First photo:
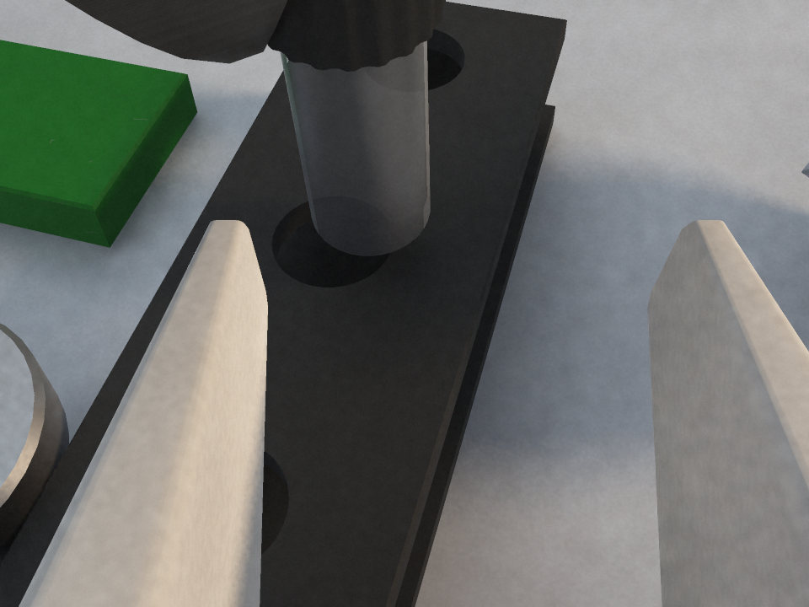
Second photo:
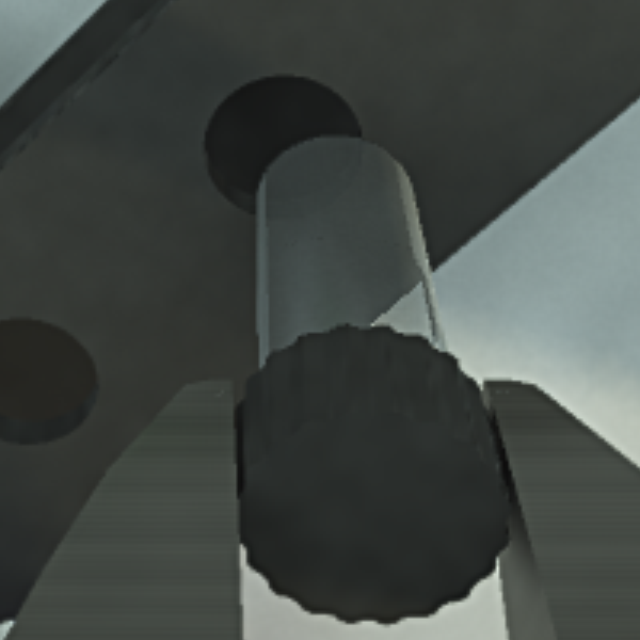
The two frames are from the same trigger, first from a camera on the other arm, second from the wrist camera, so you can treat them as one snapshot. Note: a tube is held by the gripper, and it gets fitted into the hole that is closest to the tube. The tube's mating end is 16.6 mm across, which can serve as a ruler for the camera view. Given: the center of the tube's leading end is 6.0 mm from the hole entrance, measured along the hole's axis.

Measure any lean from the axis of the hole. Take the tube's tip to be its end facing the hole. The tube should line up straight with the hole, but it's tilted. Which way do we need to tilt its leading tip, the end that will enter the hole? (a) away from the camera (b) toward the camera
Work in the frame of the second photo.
a

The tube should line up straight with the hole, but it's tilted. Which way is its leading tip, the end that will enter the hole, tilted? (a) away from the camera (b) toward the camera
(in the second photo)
b

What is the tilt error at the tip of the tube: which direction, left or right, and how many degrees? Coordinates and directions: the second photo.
Right, 3°

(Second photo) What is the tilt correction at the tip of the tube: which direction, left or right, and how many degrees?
Left, 3°

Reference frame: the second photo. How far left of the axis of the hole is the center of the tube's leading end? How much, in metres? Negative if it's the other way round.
-0.0045

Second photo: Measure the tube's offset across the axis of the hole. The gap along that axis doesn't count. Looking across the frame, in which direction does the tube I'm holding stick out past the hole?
To the right.

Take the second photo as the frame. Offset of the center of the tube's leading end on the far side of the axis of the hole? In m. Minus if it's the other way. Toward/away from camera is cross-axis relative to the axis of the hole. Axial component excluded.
0.0040

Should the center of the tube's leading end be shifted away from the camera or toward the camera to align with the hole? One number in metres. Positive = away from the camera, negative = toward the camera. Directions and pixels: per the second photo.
-0.0040
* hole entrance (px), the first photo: (332, 239)
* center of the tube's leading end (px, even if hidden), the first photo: (371, 212)
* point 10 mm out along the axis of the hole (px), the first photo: (326, 191)
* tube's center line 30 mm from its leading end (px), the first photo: (353, 45)
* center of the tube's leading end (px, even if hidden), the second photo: (334, 199)
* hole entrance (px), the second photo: (282, 148)
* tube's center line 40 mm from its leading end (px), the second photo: (364, 466)
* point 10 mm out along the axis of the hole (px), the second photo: (289, 191)
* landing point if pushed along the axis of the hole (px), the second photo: (328, 173)
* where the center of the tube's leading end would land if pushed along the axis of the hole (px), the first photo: (373, 240)
